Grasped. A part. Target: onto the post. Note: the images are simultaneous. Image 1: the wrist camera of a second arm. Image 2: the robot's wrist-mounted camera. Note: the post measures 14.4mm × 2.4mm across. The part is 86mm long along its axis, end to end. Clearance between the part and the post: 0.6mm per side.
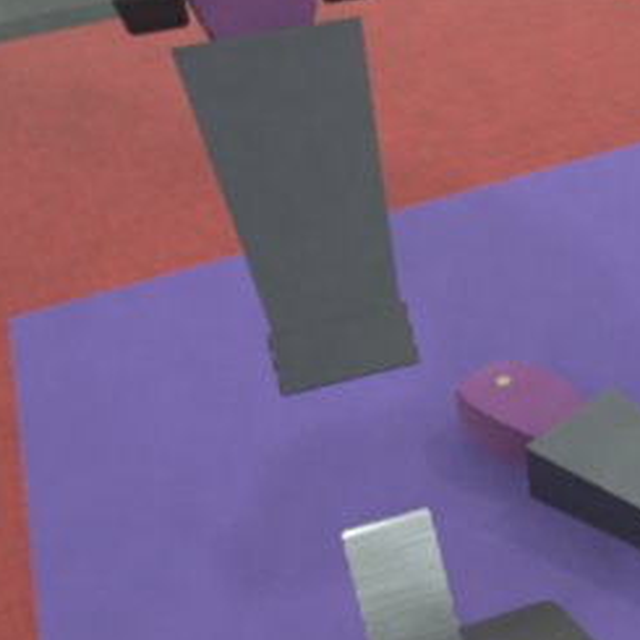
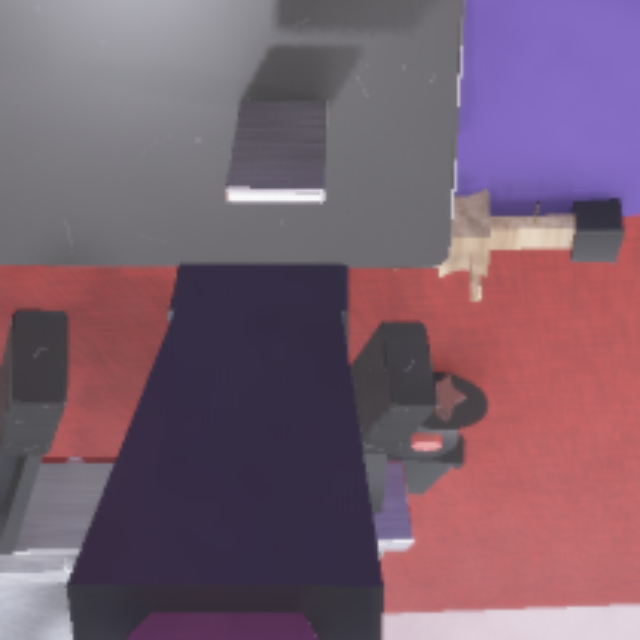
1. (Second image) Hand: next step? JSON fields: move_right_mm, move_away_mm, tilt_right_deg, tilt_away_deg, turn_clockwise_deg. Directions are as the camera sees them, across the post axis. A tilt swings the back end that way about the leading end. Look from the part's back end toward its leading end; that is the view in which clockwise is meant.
{"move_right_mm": 0.0, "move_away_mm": 0.0, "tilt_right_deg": 0, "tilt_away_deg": 0, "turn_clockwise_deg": 0}
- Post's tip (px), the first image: (384, 520)
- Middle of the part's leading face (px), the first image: (349, 378)
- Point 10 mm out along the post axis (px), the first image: (370, 459)
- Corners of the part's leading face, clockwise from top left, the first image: (280, 393), (412, 360), (421, 362), (281, 397)
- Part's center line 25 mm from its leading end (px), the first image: (311, 223)
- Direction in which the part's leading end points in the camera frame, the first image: [0.23, 0.97, 0.06]
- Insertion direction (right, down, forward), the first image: [0.23, 0.97, 0.06]
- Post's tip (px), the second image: (274, 197)
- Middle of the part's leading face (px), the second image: (264, 294)
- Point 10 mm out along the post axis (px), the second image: (270, 236)
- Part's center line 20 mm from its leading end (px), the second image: (253, 398)
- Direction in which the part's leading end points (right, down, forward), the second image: [-0.01, -0.46, 0.89]
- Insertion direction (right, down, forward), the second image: [-0.01, -0.46, 0.89]
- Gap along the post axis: 23.3 mm
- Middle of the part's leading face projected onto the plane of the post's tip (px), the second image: (274, 197)
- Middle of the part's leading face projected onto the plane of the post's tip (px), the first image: (384, 520)
